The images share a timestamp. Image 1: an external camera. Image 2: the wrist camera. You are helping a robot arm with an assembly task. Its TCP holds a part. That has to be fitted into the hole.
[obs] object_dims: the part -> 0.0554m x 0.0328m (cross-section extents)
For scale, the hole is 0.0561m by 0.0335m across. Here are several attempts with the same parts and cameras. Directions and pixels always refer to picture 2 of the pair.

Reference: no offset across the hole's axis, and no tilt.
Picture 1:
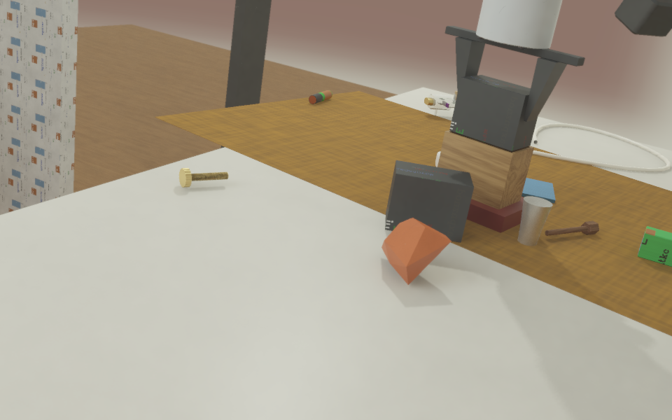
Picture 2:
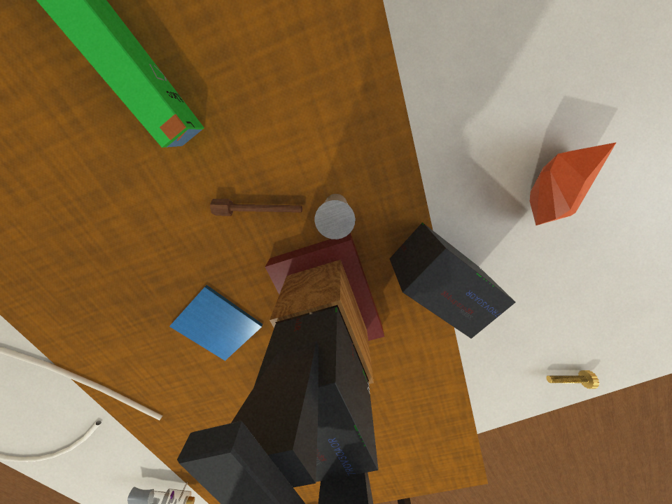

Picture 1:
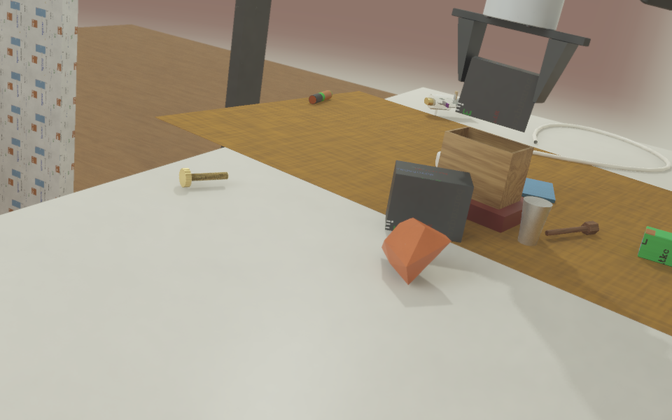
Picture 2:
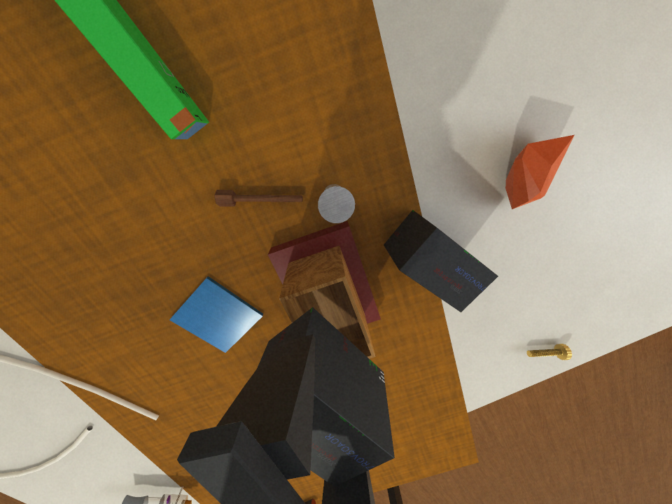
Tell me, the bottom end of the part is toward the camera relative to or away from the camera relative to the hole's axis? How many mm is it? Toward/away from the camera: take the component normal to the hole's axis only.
6 mm away
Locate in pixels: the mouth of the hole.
(330, 329)
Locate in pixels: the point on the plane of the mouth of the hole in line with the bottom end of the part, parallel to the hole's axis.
(326, 338)
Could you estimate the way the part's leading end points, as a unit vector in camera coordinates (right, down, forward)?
[0.04, -0.39, 0.92]
